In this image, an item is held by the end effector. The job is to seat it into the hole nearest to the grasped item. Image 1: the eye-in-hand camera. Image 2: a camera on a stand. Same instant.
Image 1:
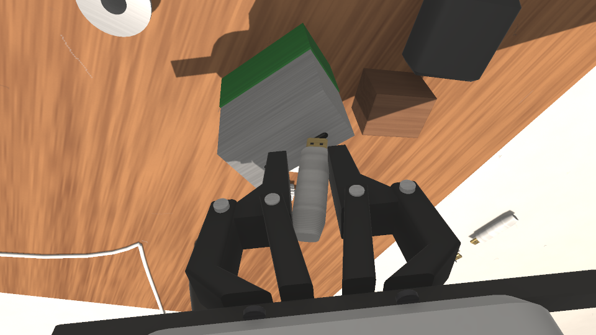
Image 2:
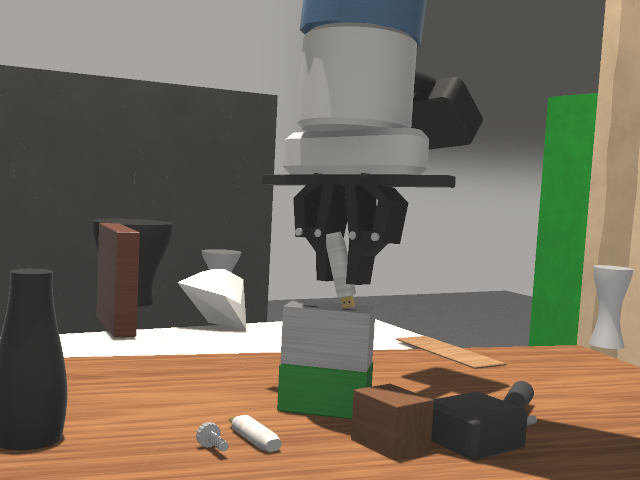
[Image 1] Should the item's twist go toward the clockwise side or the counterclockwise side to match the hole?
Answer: counterclockwise
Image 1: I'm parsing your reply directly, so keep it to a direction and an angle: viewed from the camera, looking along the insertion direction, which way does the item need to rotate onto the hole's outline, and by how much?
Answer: counterclockwise 28.7°
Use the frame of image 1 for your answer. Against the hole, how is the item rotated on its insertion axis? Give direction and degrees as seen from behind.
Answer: Clockwise 28.7°
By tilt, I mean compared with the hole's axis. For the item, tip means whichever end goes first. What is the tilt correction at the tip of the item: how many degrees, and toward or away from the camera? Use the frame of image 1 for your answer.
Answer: 5.2° away from the camera
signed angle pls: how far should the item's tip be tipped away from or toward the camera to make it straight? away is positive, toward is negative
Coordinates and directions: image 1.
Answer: +5.2°
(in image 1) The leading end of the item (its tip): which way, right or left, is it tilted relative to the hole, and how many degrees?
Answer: Right, 14.8°
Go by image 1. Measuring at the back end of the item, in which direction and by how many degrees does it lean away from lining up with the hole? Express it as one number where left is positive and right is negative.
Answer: +14.8°
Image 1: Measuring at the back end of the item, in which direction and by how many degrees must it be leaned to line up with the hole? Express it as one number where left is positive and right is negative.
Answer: -14.8°
